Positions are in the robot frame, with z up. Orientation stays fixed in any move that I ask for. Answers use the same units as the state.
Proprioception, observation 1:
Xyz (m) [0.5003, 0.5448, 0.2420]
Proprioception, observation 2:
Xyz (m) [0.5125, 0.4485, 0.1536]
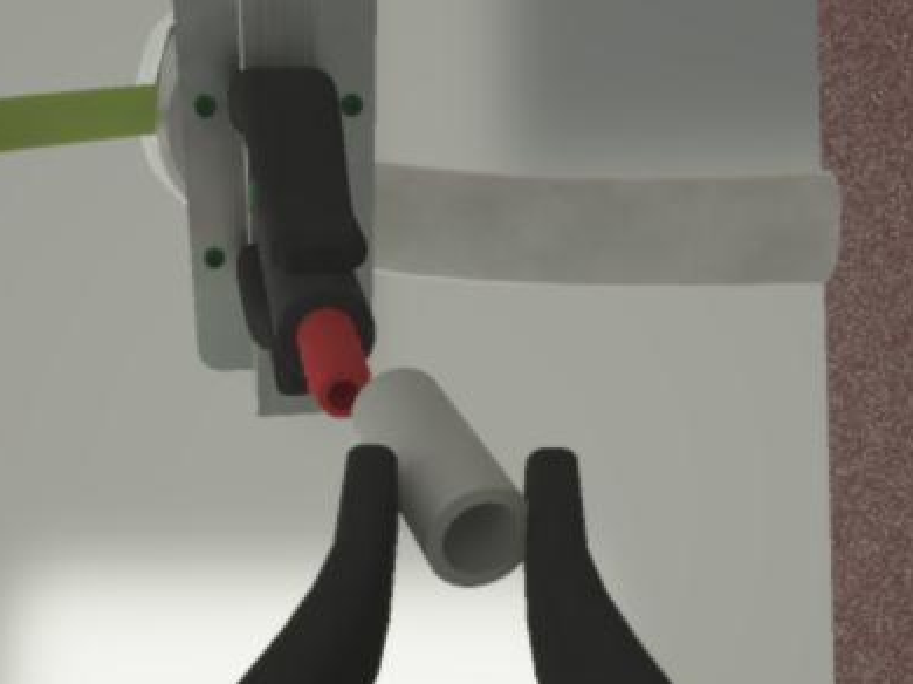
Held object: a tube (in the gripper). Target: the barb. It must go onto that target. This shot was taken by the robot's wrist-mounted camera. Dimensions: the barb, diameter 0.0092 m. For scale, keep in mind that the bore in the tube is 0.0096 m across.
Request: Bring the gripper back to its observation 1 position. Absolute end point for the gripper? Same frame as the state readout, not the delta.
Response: [0.5003, 0.5448, 0.2420]
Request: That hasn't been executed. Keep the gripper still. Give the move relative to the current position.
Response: [0.0000, 0.0000, 0.0000]
